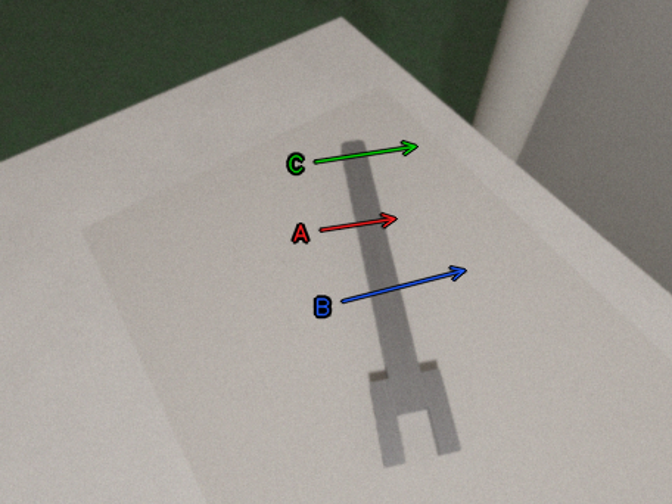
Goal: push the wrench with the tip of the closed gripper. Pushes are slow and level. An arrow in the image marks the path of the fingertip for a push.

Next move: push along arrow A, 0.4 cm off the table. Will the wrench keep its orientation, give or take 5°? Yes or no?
No

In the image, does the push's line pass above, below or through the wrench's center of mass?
Above it

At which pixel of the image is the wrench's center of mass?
(383, 286)

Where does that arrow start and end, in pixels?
From (321, 230) to (394, 218)
